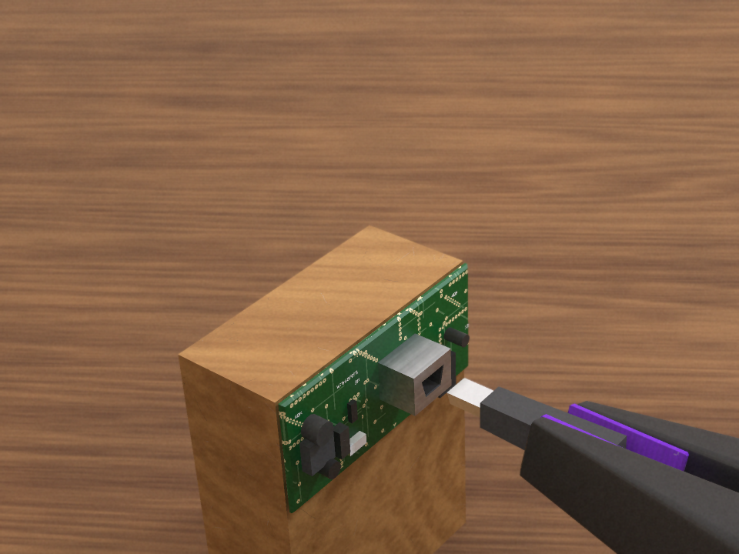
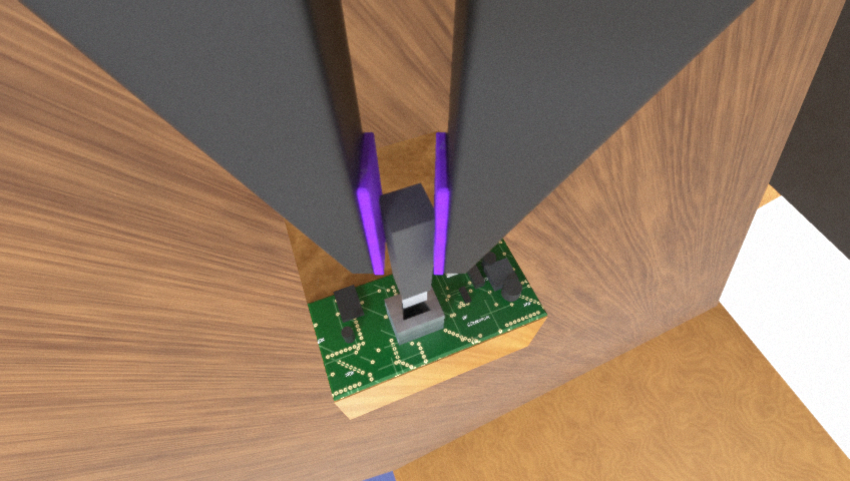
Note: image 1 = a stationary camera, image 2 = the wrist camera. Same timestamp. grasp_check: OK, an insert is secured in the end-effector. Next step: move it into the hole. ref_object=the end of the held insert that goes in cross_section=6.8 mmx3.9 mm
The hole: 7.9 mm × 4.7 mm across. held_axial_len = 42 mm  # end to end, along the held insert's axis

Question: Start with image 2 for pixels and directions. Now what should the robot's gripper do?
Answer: It's lined up and straight, so guide it straight in.
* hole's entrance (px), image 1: (433, 382)
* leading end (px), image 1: (455, 391)
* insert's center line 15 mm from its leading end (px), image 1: (509, 415)
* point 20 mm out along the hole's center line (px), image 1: (504, 413)
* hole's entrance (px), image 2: (414, 307)
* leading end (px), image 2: (412, 298)
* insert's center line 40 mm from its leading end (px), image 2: (407, 213)
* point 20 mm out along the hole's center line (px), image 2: (412, 275)
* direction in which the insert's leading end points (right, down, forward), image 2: [0.00, 0.52, 0.85]
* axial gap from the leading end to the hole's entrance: 6 mm
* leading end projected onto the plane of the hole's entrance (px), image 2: (413, 307)
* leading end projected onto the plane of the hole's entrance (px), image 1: (433, 382)
